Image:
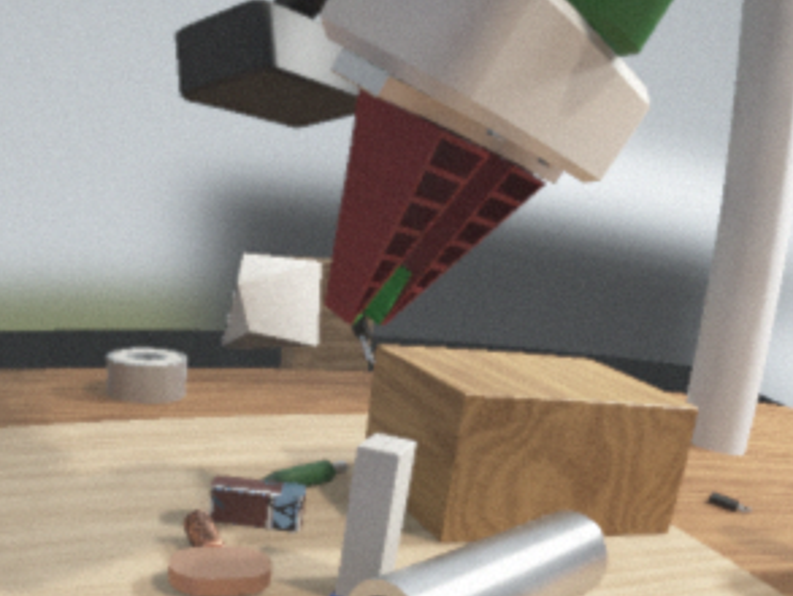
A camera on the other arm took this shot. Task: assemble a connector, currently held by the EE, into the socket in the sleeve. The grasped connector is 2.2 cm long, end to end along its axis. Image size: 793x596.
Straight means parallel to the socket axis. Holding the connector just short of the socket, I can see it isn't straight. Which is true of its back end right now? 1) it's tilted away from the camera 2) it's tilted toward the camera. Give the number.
1
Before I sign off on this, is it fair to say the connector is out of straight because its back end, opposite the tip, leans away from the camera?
Yes
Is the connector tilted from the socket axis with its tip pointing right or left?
right
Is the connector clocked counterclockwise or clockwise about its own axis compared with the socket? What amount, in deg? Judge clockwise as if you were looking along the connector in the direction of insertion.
Hard to tell from this view: probably between 6 deg clockwise and 37 deg counterclockwise. I'd look again from closer, or from another side.
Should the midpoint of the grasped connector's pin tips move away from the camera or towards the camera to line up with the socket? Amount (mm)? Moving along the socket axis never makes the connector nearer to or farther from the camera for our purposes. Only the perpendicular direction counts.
Can't tell exactly from this view: somewhere between 8.0 mm towards and 7.0 mm away. A closer look or another angle would help.
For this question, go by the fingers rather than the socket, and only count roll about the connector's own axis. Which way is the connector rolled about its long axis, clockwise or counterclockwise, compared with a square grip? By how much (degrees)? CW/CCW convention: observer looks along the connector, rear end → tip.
Hard to tell from this view: somewhere between 12 deg clockwise and 31 deg counterclockwise. A closer look or another angle would help.
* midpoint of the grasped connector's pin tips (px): [371, 361]
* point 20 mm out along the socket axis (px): [397, 376]
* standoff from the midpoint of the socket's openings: 23.3 mm
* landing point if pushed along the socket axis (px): [360, 440]
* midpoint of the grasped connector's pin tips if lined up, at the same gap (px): [398, 364]
